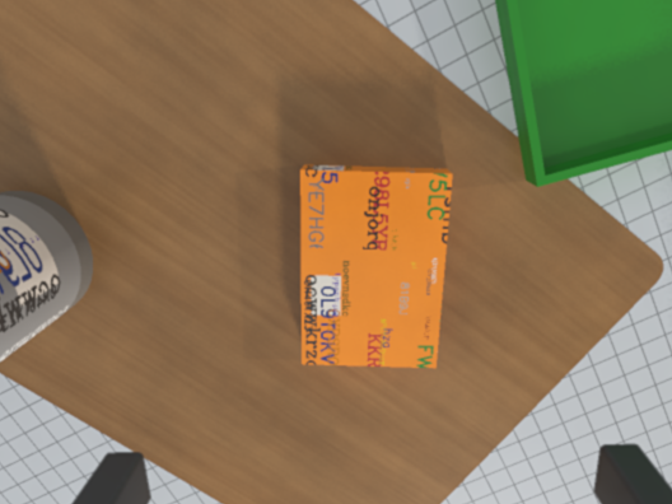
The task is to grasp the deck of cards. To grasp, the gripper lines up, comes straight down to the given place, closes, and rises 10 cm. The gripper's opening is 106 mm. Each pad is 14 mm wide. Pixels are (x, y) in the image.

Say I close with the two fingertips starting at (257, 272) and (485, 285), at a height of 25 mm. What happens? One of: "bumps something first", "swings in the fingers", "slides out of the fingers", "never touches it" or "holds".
never touches it
